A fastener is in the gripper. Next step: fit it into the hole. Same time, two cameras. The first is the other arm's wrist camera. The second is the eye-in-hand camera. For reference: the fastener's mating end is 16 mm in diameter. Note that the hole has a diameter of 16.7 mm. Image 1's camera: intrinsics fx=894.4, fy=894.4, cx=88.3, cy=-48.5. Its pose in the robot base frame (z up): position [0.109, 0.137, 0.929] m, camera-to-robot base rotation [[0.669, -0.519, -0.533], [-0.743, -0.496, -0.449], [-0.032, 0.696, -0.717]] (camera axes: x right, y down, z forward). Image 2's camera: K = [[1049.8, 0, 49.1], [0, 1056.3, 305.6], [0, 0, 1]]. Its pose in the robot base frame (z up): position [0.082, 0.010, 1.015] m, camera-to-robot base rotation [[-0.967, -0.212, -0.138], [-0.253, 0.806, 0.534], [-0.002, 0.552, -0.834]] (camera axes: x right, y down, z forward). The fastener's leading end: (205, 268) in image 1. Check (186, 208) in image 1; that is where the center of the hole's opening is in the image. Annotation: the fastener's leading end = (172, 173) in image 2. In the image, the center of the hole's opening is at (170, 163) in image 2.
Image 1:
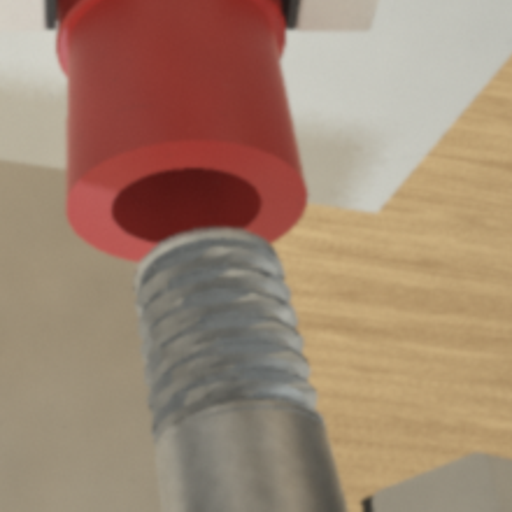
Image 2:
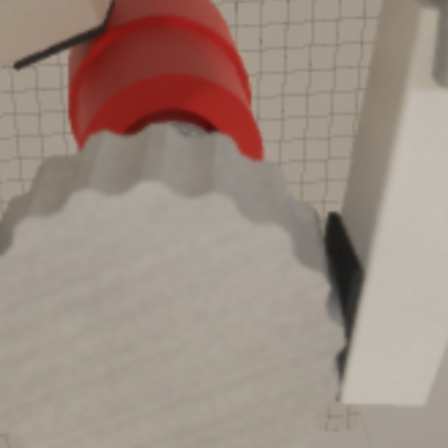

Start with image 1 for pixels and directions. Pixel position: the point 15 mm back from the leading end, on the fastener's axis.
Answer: (234, 412)
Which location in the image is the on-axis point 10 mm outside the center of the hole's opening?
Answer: (194, 296)
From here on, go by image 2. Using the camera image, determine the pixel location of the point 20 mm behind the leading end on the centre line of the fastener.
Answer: (163, 240)
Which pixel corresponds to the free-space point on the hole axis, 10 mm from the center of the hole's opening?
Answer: (176, 194)
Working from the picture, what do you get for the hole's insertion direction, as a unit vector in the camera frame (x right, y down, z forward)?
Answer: [0.02, -0.52, 0.85]
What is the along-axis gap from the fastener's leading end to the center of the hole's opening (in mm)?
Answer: 7
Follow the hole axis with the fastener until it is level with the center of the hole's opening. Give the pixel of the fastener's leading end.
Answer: (168, 153)
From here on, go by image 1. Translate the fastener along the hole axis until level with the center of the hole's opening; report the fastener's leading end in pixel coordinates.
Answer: (199, 210)
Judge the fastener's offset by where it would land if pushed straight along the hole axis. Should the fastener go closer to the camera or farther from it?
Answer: Closer
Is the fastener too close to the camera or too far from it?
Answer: Too far
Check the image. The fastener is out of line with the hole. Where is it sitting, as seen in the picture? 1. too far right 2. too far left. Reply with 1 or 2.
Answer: 1
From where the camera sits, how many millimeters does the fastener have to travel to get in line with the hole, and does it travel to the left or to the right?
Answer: 1 mm, to the left
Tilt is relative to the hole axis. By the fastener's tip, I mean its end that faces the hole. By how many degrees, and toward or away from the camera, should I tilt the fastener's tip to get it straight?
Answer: 6 degrees, toward the camera.
